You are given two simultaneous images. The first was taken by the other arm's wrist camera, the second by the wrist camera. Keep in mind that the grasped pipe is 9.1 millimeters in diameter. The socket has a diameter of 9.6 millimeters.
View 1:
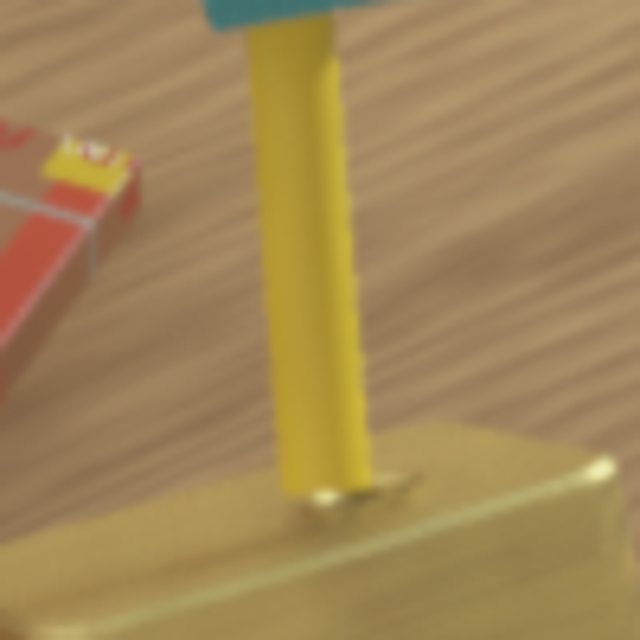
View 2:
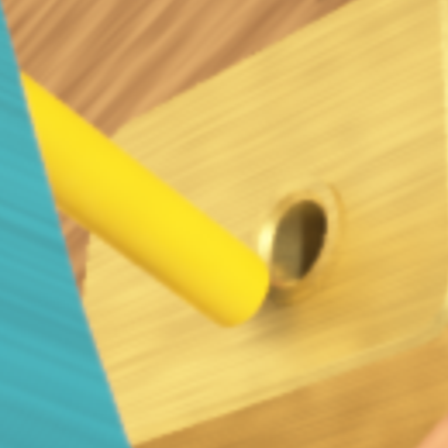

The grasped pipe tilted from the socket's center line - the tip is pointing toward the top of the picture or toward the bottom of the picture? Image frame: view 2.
down

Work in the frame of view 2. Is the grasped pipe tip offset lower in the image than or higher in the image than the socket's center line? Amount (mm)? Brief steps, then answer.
Tip at [236, 289], socket at [292, 237]
Gap along the axis ≈ 2.3 mm
Pushed straight in, it lands at [251, 296]
Its miss has a component of 70.7 px toward the bottom of the picture
Scale that way ≈ 9.0 px/mm
Offset = 70.7 / 9.0 = 7.9 mm
Answer: 7.9 mm lower

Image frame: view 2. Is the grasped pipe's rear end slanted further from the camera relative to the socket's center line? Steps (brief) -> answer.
If it were straight, the grasped pipe would be seen about 53° from end-on
It's seen about 48° from end-on
Its rear end leans 53 - 48 = 5° nearer to the camera, so its tip points further from the camera
Answer: no

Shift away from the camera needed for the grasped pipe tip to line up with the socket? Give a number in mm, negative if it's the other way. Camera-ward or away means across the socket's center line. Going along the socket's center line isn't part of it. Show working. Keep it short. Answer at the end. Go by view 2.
View 2: tip at [236, 289], socket at [292, 237]
View 1: tip at [326, 490], socket at [367, 488]
Let g be the gap along the axis, d the offset away from view 2's camera, and s the offset downward in view 2
s ≈ 7.9 mm
In view 2 it looks 3.5 mm out along the axis: 0.79 g + 0.61 d - 0.02 s = 3.5
In view 1 it looks -4.1 mm across the axis (right is positive): -0.99 d - 0.16 s = -4.1
Solving: g = 2.4 mm, d = 2.9 mm
Answer: -2.9
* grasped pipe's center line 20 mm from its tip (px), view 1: [310, 295]
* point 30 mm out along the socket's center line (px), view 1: [309, 209]
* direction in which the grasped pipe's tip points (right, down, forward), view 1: [0.08, 0.99, -0.11]
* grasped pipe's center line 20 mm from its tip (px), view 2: [123, 203]
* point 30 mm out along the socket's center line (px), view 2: [87, 136]
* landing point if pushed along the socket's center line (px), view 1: [331, 511]

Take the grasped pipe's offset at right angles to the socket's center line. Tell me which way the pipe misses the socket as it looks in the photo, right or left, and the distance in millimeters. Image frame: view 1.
Left, 4.2 millimeters

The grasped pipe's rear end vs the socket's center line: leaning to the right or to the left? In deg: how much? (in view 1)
7° right

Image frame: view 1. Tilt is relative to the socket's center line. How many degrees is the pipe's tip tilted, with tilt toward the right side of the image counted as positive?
-7°
